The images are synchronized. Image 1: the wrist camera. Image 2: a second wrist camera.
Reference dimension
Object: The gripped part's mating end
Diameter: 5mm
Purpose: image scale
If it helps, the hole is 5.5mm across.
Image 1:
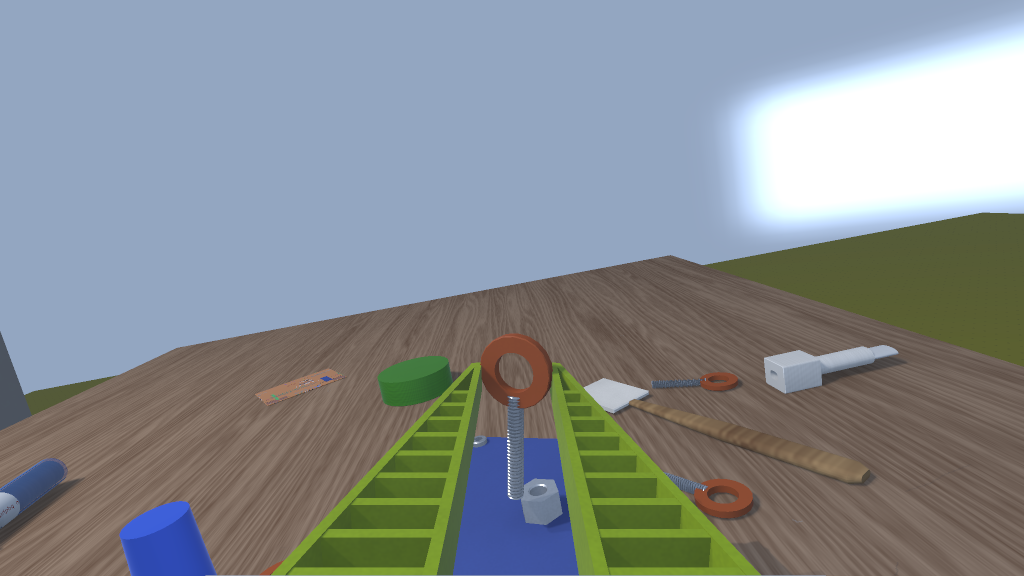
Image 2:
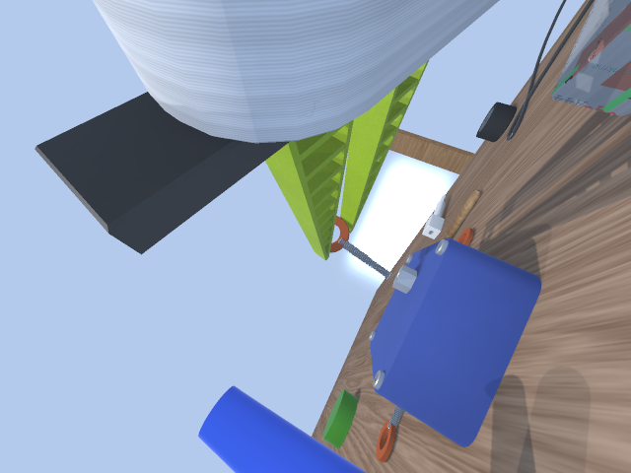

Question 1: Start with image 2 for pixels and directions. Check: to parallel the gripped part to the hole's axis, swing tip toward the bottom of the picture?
No

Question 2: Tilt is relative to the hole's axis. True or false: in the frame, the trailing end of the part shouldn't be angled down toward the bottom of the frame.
False

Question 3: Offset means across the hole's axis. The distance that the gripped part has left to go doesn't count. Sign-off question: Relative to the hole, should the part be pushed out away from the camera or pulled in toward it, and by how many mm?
Out away from the camera, 10.3 mm

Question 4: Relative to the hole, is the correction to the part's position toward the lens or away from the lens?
Away from the lens

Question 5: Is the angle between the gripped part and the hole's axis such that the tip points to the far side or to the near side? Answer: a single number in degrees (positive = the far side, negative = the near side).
-4

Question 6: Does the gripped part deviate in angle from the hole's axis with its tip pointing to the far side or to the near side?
Near side
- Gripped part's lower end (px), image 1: x=515, y=495
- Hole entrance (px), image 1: x=538, y=489
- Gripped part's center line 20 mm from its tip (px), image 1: x=515, y=433
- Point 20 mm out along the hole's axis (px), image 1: x=526, y=431
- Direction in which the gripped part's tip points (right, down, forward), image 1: [0.00, 0.98, 0.19]
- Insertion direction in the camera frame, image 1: [0.18, 0.97, 0.17]
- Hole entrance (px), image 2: x=397, y=275
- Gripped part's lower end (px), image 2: x=389, y=276
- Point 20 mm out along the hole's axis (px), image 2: x=364, y=259
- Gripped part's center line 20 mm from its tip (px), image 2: x=357, y=253
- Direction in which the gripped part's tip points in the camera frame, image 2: [0.77, 0.56, -0.31]
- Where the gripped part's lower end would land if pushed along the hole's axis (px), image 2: x=398, y=280
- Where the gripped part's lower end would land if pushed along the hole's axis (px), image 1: x=518, y=509
